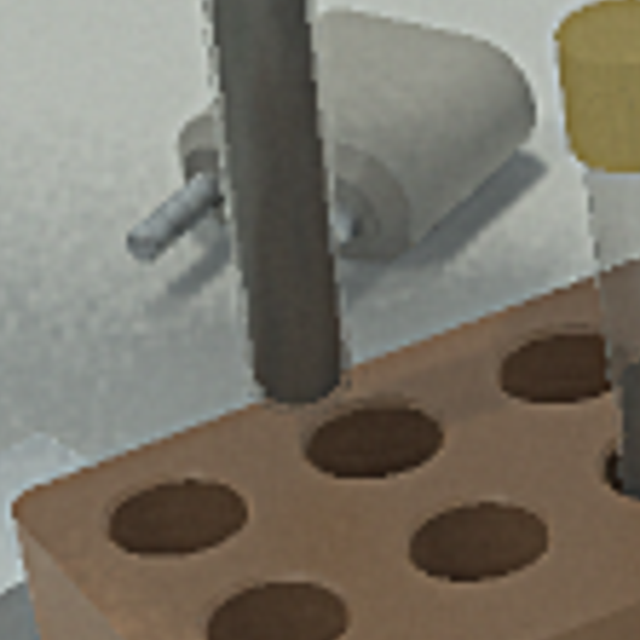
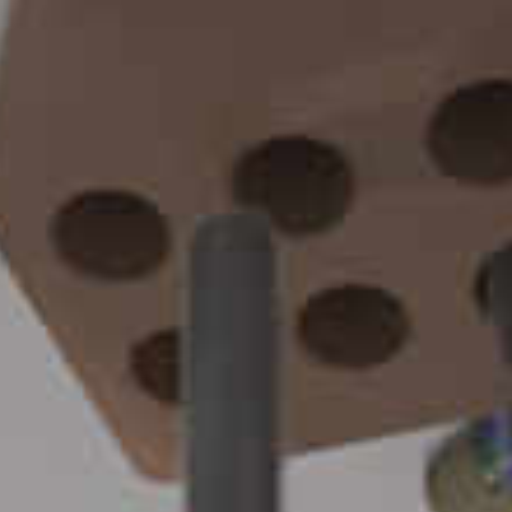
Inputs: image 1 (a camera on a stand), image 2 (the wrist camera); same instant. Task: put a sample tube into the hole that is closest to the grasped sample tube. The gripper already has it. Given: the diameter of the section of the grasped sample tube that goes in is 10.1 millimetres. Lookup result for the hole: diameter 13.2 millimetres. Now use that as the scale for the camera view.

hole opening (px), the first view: (373, 437)
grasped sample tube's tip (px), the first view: (300, 386)
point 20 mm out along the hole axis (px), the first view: (345, 256)
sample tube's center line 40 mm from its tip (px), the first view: (262, 32)
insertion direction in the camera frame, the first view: [0.06, 0.75, 0.66]
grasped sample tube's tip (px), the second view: (232, 235)
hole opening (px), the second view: (293, 192)
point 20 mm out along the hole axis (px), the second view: (288, 324)
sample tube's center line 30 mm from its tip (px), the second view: (232, 476)
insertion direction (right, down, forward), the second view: [0.05, -0.80, 0.60]
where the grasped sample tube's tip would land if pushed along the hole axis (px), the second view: (235, 191)
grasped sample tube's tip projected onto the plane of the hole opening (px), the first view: (310, 447)
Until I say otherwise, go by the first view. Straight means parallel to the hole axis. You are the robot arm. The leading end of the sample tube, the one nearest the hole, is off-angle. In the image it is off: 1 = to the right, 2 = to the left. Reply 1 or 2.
2
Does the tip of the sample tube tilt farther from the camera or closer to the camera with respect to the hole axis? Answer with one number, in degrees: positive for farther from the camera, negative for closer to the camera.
7
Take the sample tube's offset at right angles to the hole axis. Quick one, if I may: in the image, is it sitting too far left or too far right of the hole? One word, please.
left
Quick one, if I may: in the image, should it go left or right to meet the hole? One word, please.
right
